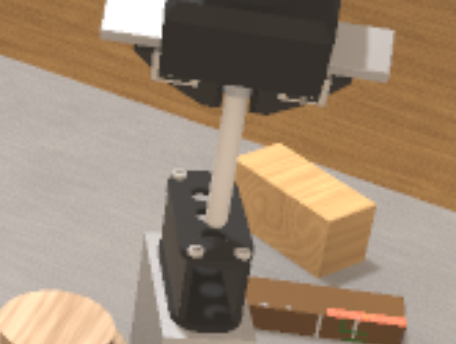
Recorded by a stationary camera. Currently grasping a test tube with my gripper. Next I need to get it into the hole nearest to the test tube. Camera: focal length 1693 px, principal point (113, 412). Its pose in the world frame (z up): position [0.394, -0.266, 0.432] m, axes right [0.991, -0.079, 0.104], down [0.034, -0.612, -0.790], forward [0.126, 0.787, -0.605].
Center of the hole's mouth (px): (213, 235)
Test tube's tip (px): (215, 227)
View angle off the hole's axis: 59.2 deg
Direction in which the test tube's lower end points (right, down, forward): [-0.12, 0.86, 0.50]
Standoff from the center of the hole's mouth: 3.9 mm
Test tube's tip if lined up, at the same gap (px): (215, 227)
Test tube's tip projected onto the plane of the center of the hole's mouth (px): (213, 235)
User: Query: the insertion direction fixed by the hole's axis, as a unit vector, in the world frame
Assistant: [0.00, 0.00, -1.00]
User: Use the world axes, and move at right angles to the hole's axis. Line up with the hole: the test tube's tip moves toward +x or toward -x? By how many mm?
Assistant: 0.0 mm
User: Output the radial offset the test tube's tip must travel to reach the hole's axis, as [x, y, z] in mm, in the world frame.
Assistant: [0.0, 0.1, 0.0]
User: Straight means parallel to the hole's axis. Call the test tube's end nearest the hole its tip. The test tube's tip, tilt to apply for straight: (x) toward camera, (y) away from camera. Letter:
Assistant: y
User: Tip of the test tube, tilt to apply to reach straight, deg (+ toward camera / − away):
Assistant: -7.0°
